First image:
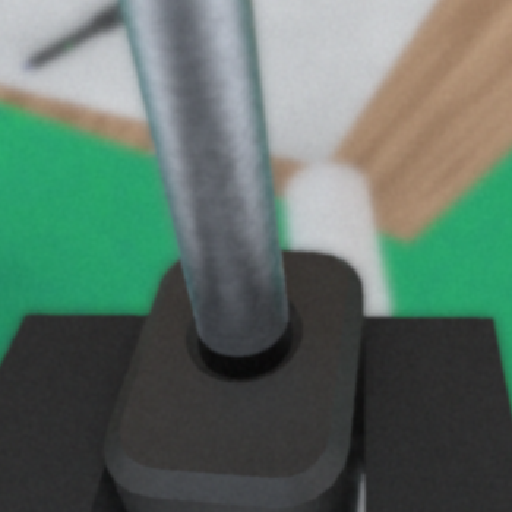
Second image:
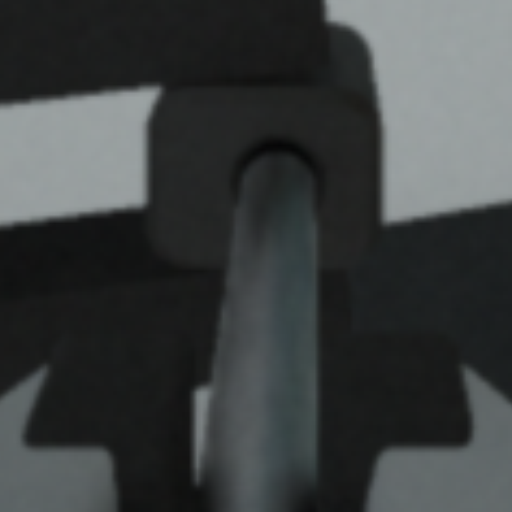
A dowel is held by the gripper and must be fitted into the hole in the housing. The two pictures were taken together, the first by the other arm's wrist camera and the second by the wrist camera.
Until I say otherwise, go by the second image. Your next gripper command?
It's lined up and straight, so guide it straight in.
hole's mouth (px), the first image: (244, 332)
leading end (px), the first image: (242, 317)
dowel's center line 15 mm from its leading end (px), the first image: (216, 168)
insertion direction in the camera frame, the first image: [0.02, 0.74, 0.67]
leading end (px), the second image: (278, 190)
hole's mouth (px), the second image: (278, 182)
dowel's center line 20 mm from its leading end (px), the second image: (270, 295)
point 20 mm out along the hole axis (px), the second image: (270, 283)
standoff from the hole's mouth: 0.2 cm
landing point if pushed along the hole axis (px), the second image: (278, 182)
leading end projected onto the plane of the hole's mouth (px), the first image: (245, 332)
